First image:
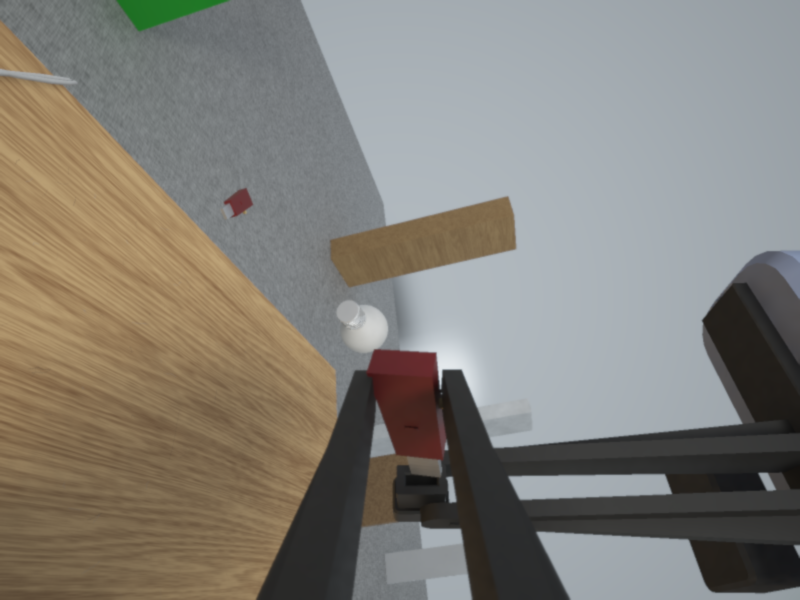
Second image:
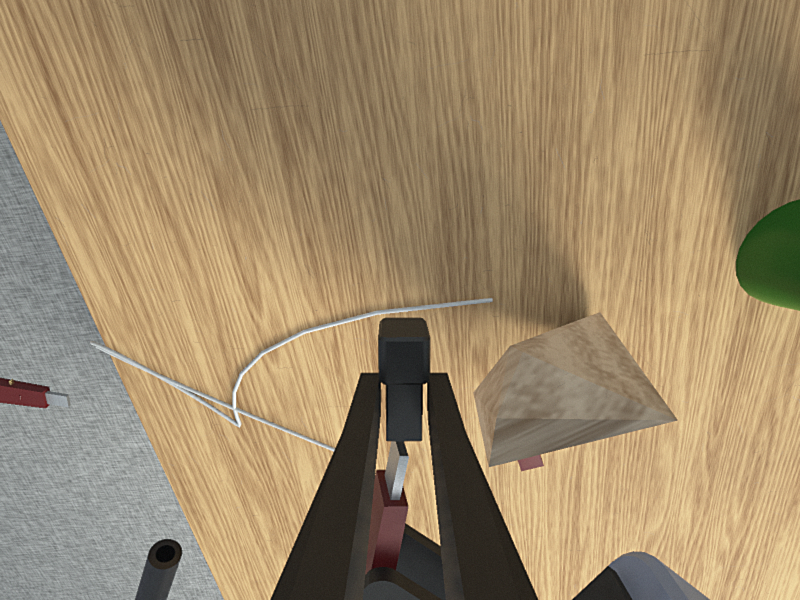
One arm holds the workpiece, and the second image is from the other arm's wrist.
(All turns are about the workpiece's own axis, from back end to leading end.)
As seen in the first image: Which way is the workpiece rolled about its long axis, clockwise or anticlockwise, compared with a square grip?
Clockwise
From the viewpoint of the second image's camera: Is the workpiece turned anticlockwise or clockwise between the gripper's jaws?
Anticlockwise
